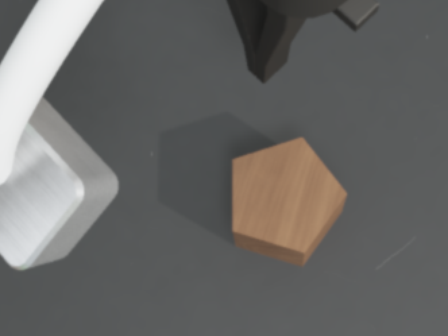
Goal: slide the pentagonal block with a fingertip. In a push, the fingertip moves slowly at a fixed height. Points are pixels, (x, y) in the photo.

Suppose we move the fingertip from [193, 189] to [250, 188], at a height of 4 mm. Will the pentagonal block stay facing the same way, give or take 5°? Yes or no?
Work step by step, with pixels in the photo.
In the photo, it goes mostly right.
The center of mass is at [283, 203]. Projected to the push's height, it's at [283, 210].
The push's line passes above the center of mass.
Pushing right, above the center of mass, turns it clockwise.
Answer: No
